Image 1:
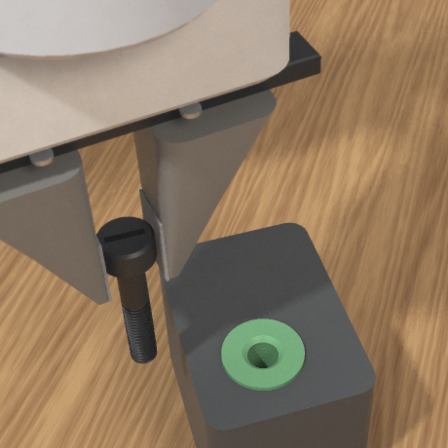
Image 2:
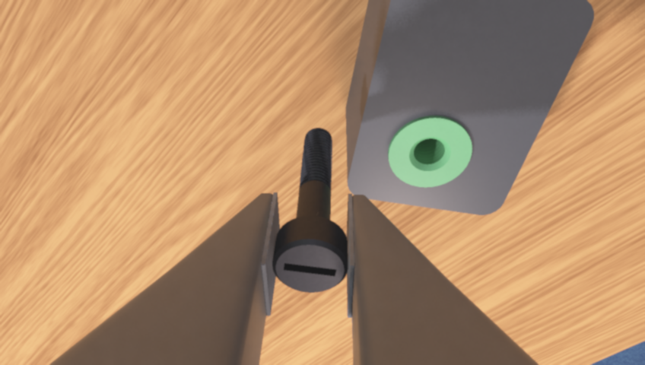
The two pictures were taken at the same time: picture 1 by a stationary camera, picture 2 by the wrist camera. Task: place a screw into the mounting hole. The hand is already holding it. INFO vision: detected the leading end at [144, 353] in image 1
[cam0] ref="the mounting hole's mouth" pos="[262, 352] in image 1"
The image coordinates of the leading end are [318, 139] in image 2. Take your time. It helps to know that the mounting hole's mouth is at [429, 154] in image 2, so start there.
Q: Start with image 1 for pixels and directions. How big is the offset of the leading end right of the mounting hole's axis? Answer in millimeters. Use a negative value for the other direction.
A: -35.1
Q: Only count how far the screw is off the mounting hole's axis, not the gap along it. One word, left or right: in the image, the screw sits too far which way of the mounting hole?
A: left
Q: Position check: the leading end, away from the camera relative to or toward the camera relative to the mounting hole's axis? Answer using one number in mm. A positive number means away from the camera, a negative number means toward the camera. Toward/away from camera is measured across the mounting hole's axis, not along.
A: -2.0
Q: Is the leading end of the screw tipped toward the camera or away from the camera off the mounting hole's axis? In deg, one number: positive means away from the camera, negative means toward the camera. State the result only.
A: 0
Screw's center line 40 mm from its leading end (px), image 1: [128, 261]
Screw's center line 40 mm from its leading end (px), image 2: [312, 236]
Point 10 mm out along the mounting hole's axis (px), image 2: [435, 173]
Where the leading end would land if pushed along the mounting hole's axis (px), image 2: [319, 124]
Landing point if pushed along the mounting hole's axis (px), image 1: [146, 369]
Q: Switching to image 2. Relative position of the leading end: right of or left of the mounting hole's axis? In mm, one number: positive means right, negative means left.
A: -31.7
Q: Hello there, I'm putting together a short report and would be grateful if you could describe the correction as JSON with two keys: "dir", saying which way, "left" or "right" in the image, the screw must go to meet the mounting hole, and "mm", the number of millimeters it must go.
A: {"dir": "right", "mm": 31.7}
